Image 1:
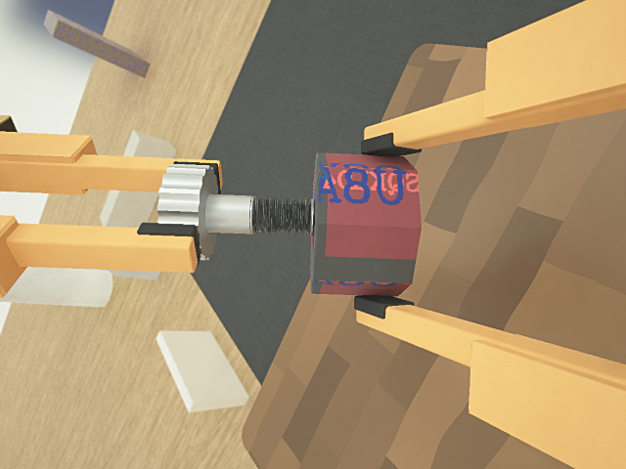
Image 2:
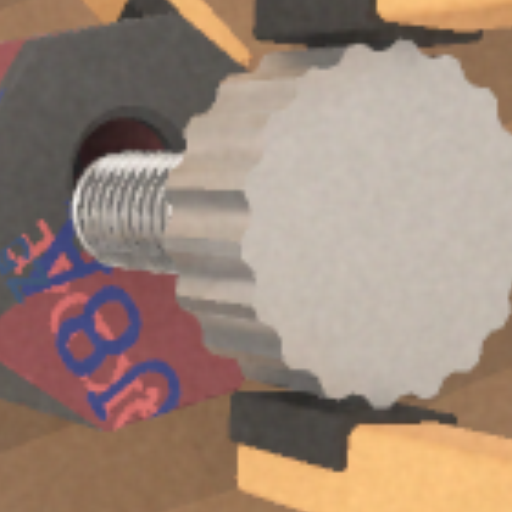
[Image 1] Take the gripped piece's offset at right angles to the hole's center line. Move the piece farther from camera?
No
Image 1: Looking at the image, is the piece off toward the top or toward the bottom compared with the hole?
It's off toward the top of the image.
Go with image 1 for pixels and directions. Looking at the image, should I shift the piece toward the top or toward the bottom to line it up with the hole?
Shift it toward the bottom of the image.
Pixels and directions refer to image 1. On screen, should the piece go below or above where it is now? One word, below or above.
below
